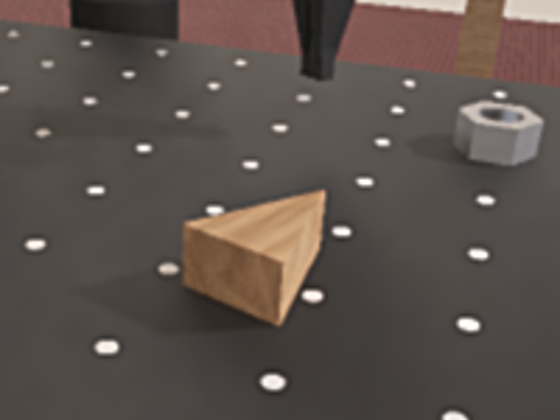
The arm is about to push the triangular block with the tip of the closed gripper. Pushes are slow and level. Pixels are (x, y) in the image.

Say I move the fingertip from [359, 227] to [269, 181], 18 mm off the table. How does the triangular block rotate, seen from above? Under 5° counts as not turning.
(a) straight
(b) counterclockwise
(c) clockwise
b

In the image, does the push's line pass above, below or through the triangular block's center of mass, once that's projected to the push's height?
Above it

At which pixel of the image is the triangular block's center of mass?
[263, 254]

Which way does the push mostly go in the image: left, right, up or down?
left
